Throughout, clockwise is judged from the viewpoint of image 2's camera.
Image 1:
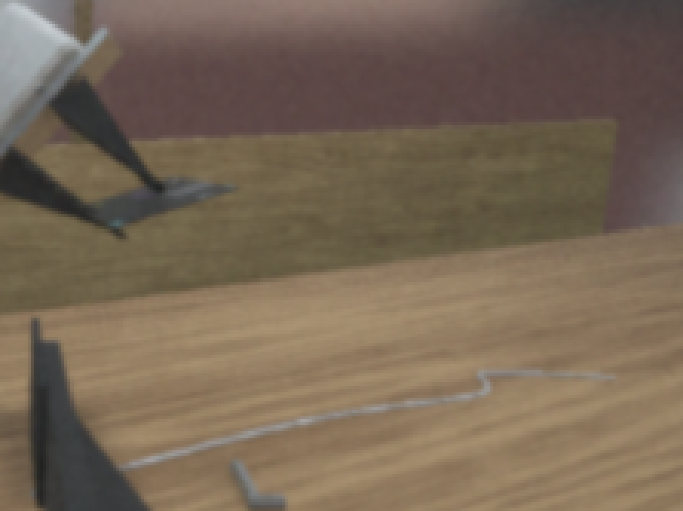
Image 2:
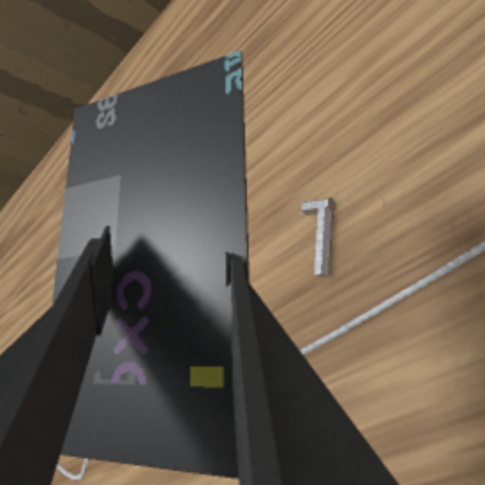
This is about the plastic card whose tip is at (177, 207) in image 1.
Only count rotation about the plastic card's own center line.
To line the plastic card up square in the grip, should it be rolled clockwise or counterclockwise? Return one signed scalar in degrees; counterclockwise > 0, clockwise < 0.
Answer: -32
